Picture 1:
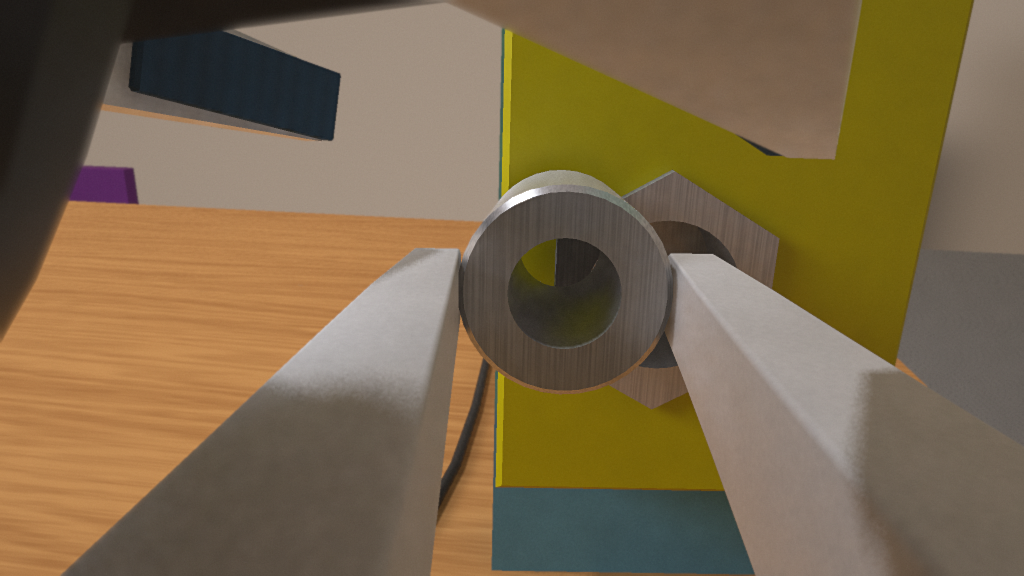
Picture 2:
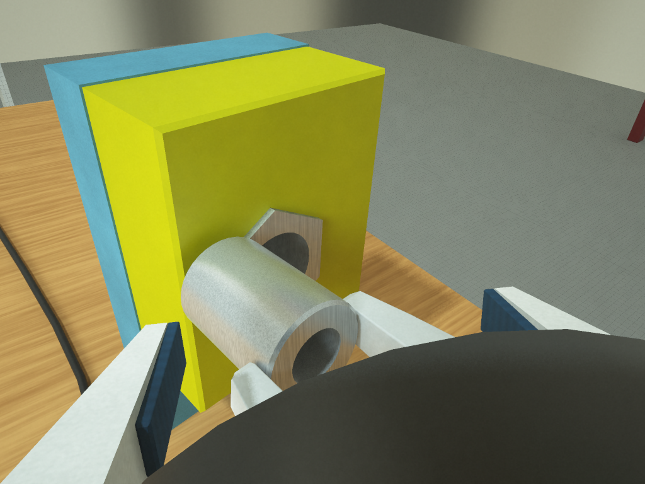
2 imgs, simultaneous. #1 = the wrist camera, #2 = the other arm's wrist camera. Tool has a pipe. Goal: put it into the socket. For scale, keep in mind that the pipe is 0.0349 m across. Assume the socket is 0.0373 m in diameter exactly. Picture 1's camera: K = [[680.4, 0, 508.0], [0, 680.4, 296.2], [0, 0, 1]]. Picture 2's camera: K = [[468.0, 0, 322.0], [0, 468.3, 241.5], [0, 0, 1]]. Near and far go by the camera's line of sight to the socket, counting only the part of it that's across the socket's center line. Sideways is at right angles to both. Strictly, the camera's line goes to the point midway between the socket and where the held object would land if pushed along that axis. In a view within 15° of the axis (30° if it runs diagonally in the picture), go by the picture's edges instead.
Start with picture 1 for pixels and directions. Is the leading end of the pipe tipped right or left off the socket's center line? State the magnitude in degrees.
1 deg right
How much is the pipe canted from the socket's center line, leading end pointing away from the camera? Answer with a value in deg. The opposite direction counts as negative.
+6
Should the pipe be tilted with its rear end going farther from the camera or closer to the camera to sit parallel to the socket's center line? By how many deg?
6 deg farther
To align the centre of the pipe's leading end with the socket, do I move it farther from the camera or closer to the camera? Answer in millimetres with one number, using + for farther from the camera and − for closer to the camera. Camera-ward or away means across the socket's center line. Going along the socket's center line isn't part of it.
+24.1
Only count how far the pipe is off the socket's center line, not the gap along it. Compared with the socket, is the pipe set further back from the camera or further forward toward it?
Further forward
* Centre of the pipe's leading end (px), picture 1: (559, 247)
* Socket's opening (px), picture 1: (662, 297)
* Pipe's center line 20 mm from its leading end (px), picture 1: (561, 263)
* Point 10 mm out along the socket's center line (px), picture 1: (672, 310)
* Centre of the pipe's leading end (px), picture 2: (227, 283)
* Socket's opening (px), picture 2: (275, 274)
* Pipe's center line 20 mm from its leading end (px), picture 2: (261, 310)
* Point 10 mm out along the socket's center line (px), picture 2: (292, 286)
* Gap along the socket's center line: 4.2 mm
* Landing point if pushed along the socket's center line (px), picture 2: (220, 277)
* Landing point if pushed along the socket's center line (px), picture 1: (558, 243)
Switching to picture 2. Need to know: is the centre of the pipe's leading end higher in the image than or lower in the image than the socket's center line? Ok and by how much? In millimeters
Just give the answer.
13.2 mm lower
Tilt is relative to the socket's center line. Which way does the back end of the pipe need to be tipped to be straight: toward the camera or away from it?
The back end needs to be tipped away from the camera.
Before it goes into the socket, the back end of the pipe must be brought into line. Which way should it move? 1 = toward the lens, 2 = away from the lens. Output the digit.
2
